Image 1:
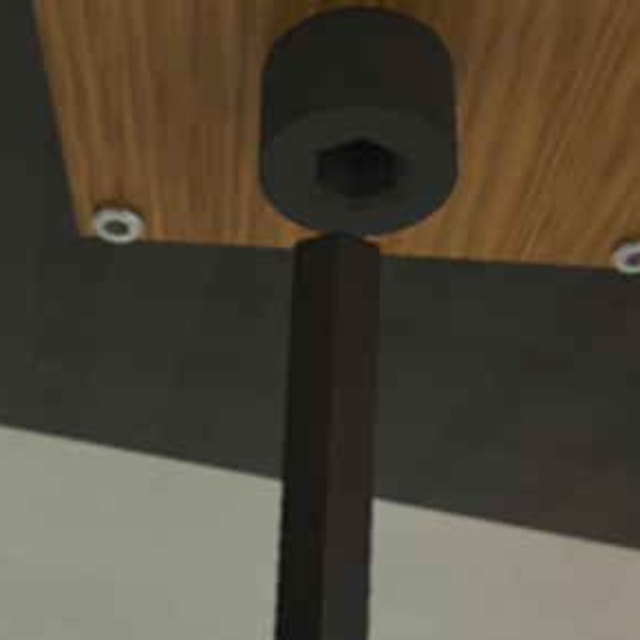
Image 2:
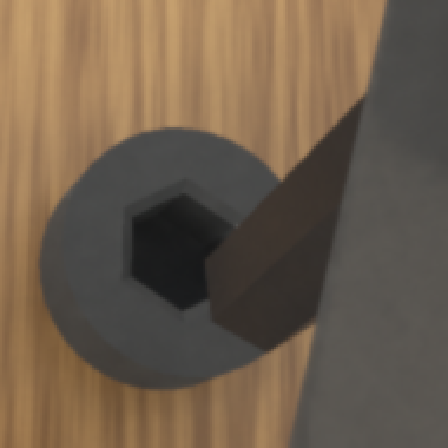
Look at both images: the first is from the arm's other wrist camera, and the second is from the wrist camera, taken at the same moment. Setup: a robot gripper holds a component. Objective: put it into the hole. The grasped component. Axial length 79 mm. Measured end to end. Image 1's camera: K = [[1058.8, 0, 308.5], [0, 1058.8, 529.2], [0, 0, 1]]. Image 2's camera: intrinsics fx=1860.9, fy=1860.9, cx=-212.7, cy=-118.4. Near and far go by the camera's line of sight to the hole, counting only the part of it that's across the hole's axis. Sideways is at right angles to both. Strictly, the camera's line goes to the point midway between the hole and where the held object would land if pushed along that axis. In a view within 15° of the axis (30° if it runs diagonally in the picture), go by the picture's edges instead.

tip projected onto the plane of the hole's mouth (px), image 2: [216, 314]
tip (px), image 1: [337, 251]
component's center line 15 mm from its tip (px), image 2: [323, 235]
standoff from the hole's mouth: 12.4 mm
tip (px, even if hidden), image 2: [258, 293]
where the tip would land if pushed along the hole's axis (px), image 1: [337, 141]
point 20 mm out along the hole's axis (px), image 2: [251, 204]
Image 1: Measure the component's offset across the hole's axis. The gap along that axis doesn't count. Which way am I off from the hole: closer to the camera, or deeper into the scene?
Closer to the camera.
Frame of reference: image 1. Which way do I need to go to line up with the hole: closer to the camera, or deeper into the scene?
Deeper into the scene.
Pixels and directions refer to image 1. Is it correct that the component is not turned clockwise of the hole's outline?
Yes
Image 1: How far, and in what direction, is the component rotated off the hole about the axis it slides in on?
5 degrees counterclockwise
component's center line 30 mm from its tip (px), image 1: [323, 572]
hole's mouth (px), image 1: [357, 177]
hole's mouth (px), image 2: [185, 249]
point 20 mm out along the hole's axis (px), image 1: [358, 353]
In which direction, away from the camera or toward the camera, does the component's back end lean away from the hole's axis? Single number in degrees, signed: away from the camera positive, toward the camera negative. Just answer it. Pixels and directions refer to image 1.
7
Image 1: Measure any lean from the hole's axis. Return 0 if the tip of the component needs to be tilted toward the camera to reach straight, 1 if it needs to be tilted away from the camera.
1
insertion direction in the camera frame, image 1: [0.01, -0.94, 0.34]
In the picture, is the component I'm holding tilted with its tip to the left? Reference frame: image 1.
No
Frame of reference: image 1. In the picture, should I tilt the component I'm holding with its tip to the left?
Yes
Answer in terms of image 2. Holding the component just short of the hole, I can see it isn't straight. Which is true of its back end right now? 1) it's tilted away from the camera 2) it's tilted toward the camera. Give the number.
1
